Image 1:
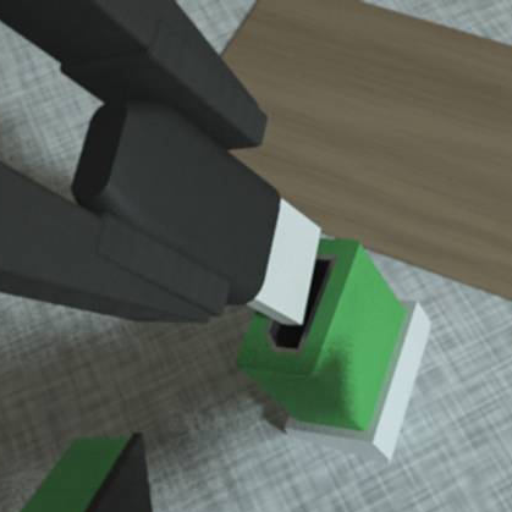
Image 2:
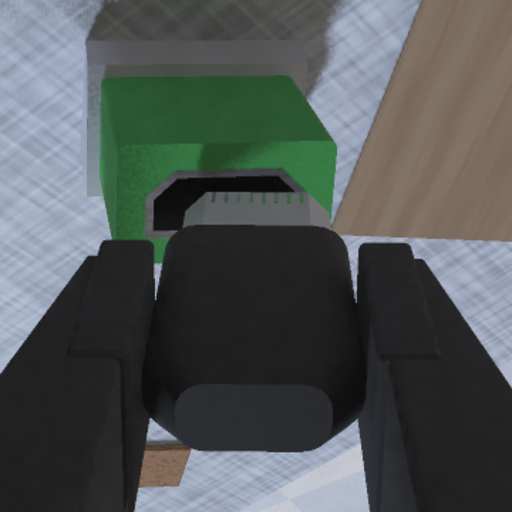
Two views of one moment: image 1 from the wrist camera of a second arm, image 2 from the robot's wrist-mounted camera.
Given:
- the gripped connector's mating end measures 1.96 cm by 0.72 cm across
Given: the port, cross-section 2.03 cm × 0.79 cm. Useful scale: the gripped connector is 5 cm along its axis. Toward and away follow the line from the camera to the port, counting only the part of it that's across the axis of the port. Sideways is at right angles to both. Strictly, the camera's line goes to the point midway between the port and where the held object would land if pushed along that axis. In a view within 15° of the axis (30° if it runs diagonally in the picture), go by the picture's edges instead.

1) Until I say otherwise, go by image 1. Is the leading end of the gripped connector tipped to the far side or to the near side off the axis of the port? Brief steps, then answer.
If it were straight, the gripped connector would be seen about 44° from end-on
It's seen about 40° from end-on
Its tail end leans 44 - 40 = 4° to the near side, so its leading end points to the far side
=> Far side
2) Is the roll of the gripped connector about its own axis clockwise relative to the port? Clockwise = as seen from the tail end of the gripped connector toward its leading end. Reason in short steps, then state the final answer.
Across its leading end, its midline runs from (287, 324) to (306, 230)
Matched to the port, that would run from (285, 324) to (308, 230)
So it's rolled about 2° counterclockwise
=> No
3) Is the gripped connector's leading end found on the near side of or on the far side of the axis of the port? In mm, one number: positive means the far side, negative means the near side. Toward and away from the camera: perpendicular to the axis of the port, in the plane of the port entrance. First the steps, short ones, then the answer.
Image 1: leading end at (296, 276), port at (298, 302)
Image 2: leading end at (257, 216), port at (226, 202)
Let g be the gap along the axis, d the offset away from image 1's camera, and s the offset to the right in image 1
s ≈ 3.1 mm
In image 1 it looks 3.9 mm out along the axis: 0.68 g + 0.74 d - 0.01 s = 3.9
In image 2 it looks 3.3 mm out along the axis: 0.46 g - 0.45 d + 0.76 s = 3.3
Solving: g = 3.8 mm, d = 1.8 mm
=> 1.8
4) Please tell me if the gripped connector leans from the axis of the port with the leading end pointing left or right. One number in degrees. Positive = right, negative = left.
11
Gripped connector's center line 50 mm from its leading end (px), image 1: (101, 150)
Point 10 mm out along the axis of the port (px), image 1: (274, 274)
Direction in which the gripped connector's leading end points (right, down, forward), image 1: [0.45, 0.30, 0.84]
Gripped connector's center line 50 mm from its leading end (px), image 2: (253, 416)
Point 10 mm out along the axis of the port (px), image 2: (240, 235)
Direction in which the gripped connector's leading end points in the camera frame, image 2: [-0.02, -0.32, 0.95]
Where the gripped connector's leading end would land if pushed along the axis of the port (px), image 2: (252, 204)
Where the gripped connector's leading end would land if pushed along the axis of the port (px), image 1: (305, 286)
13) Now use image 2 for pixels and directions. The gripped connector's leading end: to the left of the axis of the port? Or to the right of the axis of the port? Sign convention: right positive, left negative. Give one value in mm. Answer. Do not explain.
3.1
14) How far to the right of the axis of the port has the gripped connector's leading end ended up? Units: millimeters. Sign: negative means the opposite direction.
3.1
